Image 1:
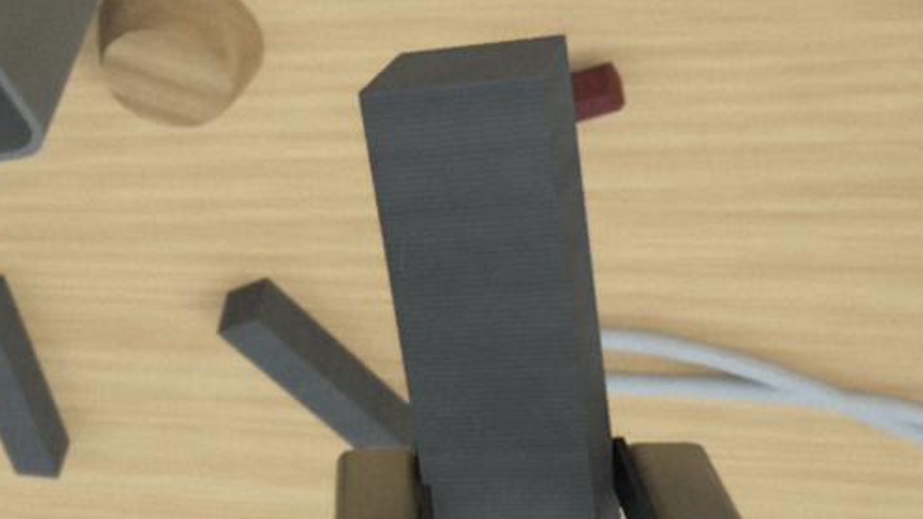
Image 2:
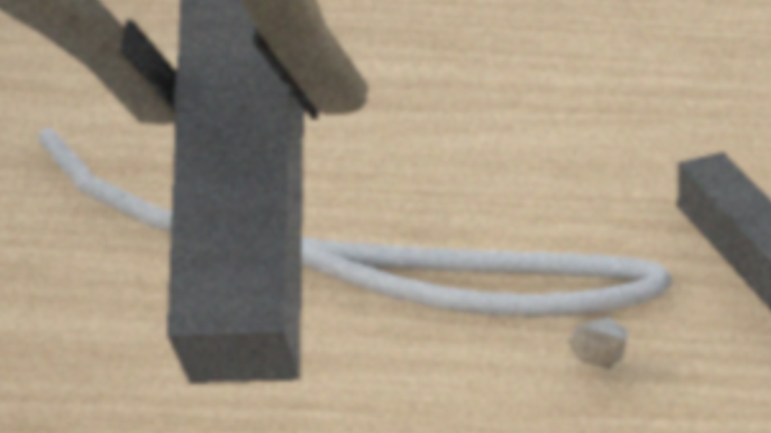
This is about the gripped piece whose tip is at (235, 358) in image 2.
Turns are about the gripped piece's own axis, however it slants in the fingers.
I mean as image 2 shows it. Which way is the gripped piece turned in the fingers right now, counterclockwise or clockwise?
Clockwise

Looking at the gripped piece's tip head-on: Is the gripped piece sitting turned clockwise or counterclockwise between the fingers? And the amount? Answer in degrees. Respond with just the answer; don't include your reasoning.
Clockwise, 15°

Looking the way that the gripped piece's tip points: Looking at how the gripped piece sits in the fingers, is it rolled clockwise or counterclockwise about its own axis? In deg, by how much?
Counterclockwise, 15°
